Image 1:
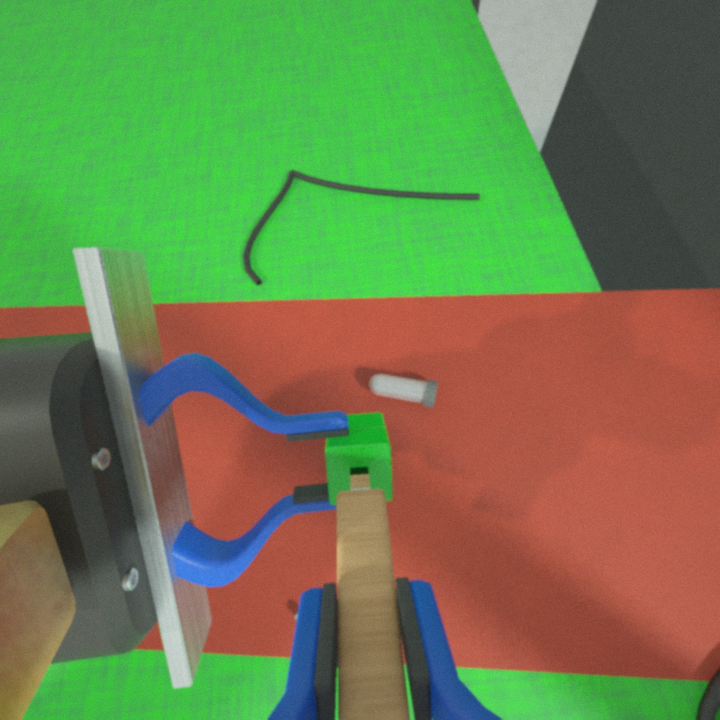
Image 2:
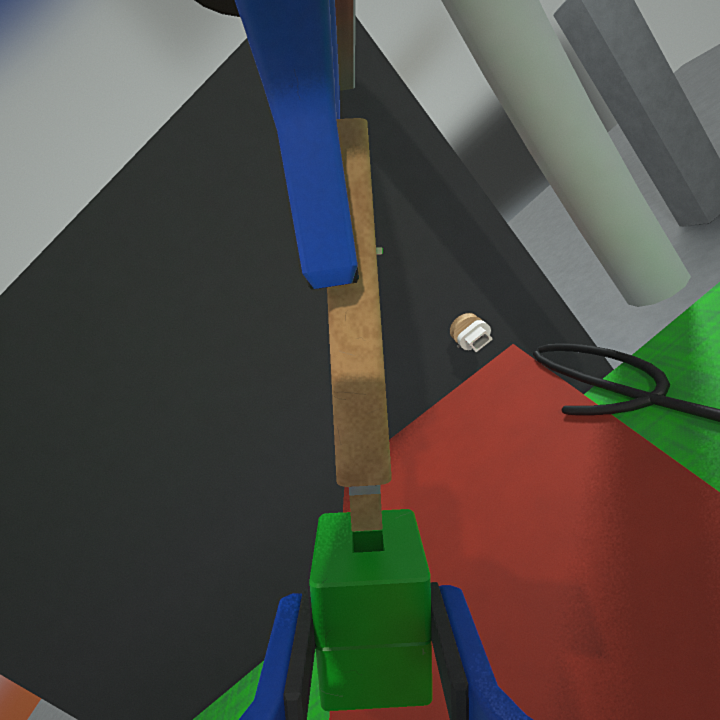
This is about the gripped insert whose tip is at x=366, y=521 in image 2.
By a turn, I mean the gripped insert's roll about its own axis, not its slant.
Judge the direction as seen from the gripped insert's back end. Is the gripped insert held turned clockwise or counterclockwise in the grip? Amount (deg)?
0.0°
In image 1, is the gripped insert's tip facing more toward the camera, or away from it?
Away
